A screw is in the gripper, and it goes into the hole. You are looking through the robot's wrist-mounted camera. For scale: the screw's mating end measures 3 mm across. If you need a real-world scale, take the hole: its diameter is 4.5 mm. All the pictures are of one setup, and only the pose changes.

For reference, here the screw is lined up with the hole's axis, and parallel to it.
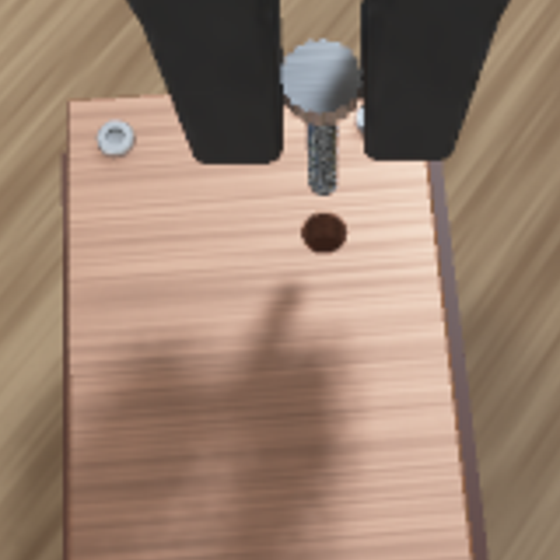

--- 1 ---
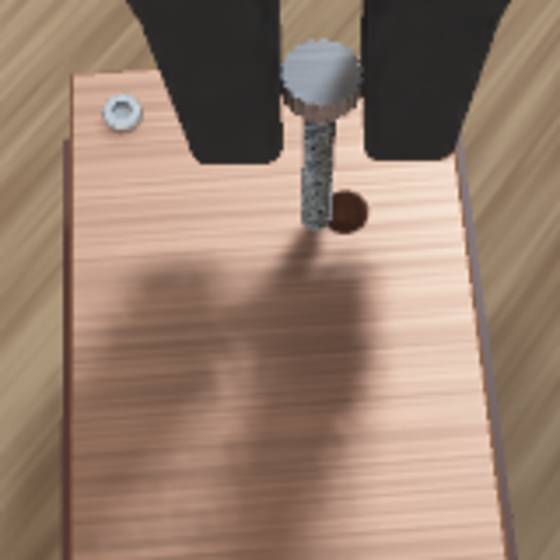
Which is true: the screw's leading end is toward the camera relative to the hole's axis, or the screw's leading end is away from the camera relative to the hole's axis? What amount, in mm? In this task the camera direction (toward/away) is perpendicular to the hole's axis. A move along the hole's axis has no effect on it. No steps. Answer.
Toward, 2 mm
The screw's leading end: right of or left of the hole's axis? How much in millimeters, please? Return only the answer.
Left, 3 mm
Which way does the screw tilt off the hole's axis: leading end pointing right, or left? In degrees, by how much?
Left, 1 degree
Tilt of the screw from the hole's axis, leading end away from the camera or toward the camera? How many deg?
Toward, 8 degrees
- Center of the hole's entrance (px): (344,211)
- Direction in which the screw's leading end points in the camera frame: [-0.03, 0.62, 0.79]

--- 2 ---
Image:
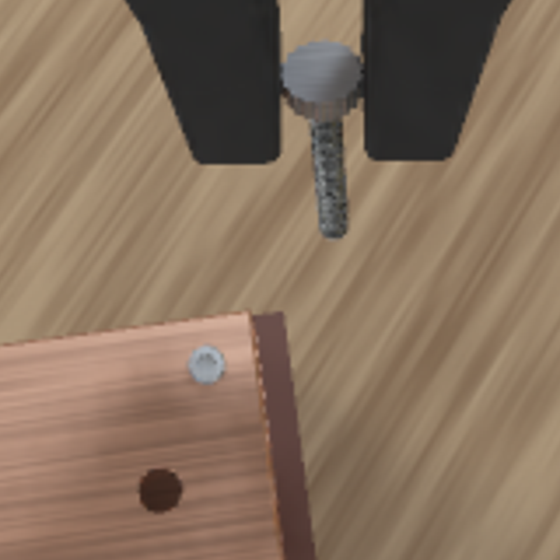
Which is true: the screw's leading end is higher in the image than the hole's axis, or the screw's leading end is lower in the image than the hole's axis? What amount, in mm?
Higher, 22 mm
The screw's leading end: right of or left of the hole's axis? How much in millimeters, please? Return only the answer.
Right, 18 mm
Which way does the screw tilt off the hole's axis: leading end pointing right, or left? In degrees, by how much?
Right, 3 degrees
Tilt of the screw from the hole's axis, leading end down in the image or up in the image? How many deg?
Down, 20 degrees
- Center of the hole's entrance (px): (160,490)
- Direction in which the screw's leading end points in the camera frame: [0.04, 0.65, 0.76]

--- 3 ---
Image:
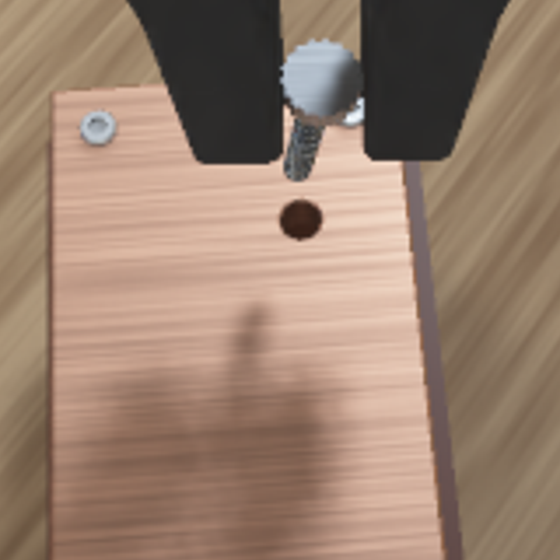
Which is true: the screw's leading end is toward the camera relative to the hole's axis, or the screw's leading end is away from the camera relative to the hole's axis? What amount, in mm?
Toward, 2 mm
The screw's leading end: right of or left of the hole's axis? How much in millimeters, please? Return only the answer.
0 mm
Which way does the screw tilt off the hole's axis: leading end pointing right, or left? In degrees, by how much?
Left, 6 degrees
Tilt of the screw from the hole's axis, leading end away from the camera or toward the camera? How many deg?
Away, 4 degrees
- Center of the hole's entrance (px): (300,219)
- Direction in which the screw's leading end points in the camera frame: [-0.11, 0.40, 0.91]

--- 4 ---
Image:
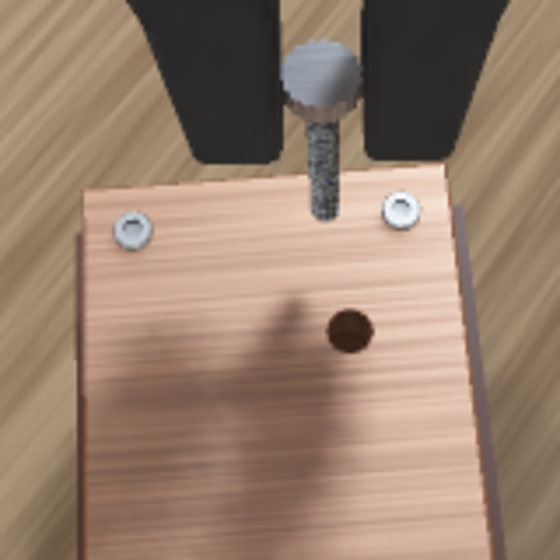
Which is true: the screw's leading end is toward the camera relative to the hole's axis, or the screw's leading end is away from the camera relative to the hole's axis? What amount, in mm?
Away, 8 mm
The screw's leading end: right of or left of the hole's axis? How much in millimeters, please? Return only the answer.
Left, 2 mm
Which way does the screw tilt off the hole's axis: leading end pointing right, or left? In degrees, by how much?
Right, 1 degree
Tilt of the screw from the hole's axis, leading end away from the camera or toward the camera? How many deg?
Toward, 8 degrees
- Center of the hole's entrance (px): (350,330)
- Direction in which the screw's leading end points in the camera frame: [0.01, 0.58, 0.82]

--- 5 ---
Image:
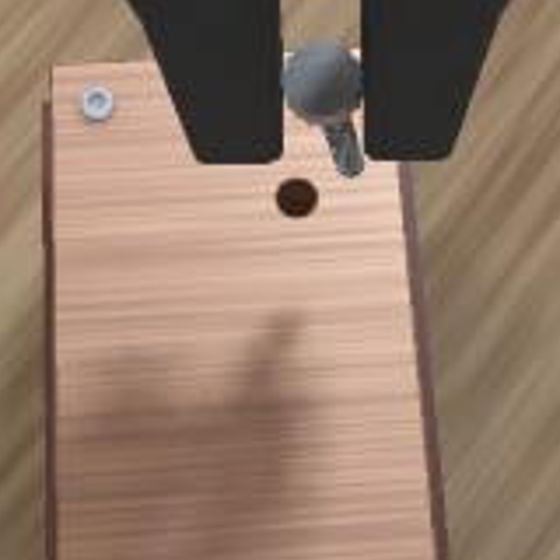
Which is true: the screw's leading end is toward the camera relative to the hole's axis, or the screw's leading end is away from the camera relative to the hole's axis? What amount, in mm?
Toward, 3 mm
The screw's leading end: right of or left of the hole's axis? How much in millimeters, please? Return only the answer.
Right, 5 mm
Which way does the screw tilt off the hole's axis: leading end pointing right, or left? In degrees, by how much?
Right, 9 degrees
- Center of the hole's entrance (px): (296,197)
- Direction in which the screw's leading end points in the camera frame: [0.11, 0.38, 0.92]

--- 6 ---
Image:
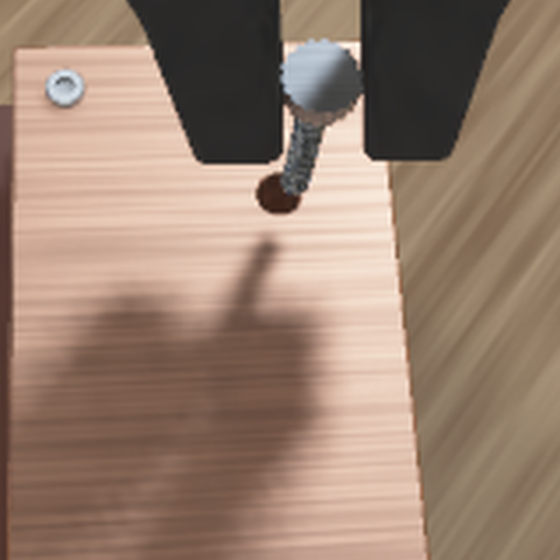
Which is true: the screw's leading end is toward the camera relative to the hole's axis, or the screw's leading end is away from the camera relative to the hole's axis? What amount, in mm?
Toward, 2 mm
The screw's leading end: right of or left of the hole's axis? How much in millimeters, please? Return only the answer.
Right, 1 mm
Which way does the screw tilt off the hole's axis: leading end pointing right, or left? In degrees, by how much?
Left, 1 degree
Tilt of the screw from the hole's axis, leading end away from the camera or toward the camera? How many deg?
Away, 1 degree
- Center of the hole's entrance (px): (279,193)
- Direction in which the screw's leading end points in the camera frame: [-0.12, 0.46, 0.88]

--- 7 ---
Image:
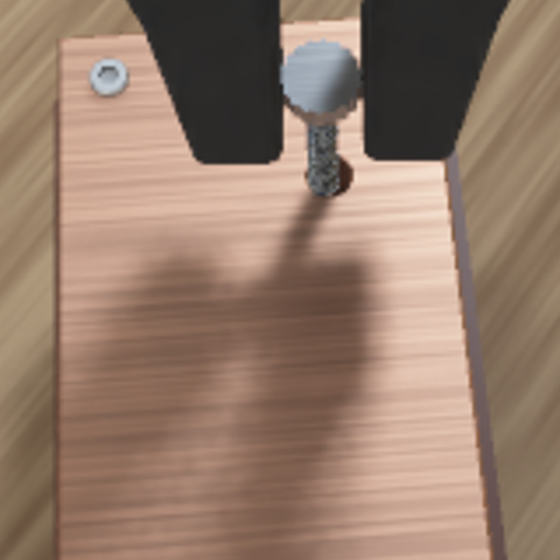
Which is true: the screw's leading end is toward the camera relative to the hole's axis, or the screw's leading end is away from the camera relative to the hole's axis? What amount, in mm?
Toward, 2 mm
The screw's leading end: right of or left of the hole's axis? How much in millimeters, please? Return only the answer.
Left, 1 mm
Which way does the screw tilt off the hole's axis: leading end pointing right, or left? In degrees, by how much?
0 degrees
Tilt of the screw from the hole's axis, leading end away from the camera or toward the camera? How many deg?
0 degrees
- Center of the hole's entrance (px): (329,175)
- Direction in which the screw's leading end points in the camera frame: [0.00, 0.46, 0.89]
